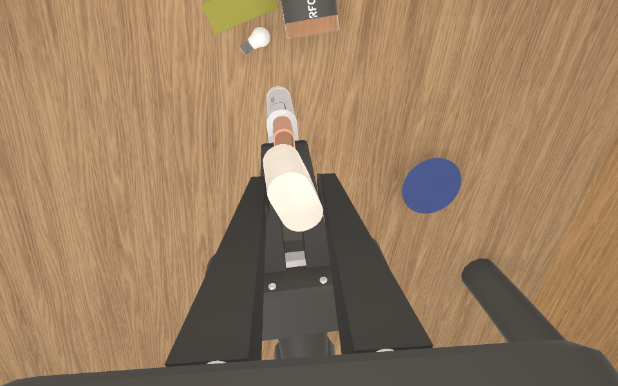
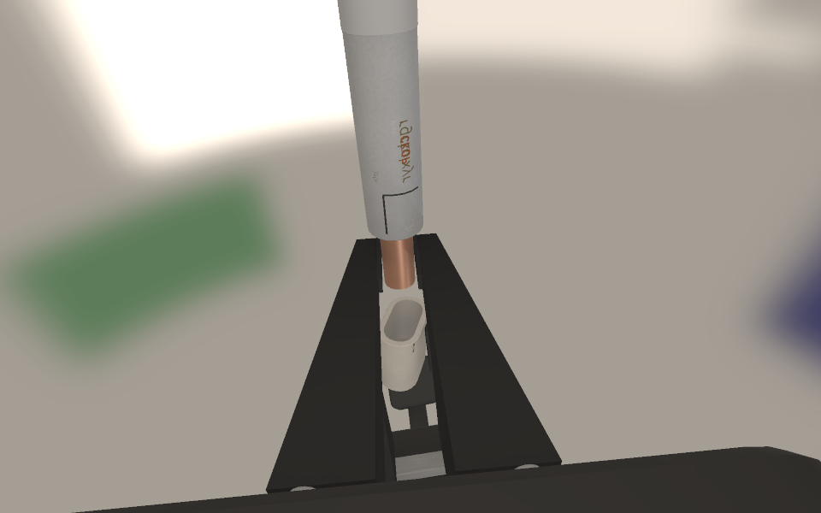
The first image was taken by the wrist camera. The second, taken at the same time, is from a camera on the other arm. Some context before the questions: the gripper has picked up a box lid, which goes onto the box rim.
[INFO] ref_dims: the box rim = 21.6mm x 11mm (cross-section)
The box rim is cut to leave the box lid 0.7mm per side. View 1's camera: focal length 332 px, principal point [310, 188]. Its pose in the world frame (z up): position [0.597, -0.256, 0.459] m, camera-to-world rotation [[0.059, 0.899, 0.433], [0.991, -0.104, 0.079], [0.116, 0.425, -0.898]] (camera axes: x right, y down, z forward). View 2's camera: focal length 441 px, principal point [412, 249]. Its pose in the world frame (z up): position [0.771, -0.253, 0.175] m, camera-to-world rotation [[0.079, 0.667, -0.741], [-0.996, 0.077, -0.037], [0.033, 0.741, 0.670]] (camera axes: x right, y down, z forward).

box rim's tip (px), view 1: [284, 148]
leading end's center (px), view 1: [287, 171]
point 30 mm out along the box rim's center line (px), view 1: [288, 172]
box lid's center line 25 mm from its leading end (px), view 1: [294, 197]
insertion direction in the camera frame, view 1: [-0.12, -0.47, 0.87]
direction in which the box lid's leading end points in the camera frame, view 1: [-0.18, -0.47, 0.87]
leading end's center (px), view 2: [403, 319]
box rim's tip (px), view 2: [399, 268]
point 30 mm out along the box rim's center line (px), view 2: [403, 323]
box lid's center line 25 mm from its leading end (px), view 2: [403, 358]
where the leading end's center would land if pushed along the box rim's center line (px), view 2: [399, 269]
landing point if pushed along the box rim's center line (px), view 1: [284, 149]
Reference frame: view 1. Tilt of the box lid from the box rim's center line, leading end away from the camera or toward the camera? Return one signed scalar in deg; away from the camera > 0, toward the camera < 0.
-0.4
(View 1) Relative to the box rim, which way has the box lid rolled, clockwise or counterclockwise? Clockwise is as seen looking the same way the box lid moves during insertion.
counterclockwise
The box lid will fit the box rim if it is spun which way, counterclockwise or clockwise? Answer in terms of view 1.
clockwise
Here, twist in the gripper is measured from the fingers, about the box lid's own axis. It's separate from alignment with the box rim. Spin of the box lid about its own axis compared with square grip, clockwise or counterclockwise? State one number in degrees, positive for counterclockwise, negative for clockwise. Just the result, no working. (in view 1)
22.9
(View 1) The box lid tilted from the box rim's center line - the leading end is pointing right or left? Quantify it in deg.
left, 3.7 degrees
